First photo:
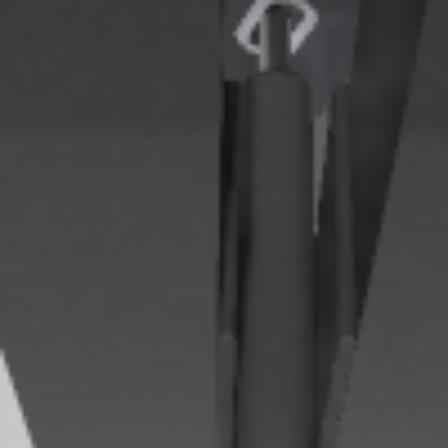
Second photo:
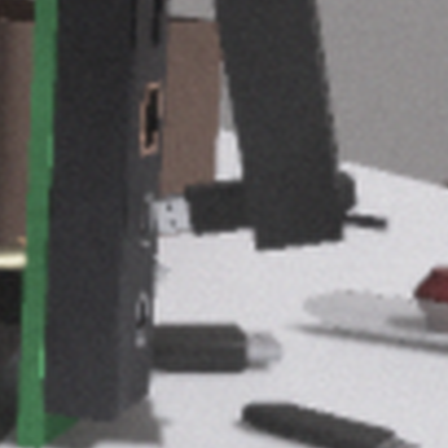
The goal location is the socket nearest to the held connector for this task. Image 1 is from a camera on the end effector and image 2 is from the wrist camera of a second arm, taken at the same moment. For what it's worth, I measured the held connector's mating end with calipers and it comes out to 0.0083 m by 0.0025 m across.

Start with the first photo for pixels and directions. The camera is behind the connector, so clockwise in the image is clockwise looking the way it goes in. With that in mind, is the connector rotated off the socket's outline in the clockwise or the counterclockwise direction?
It's rotated off in the counterclockwise direction.
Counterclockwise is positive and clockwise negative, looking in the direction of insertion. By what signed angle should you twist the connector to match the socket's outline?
-17°
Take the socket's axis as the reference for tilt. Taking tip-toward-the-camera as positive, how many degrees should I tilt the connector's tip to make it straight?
9 degrees
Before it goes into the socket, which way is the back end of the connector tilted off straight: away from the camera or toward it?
The back end is tilted 9° toward the camera.
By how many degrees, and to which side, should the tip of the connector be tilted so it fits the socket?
13° to the right
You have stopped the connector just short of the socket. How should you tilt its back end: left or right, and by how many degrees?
Left, 13°
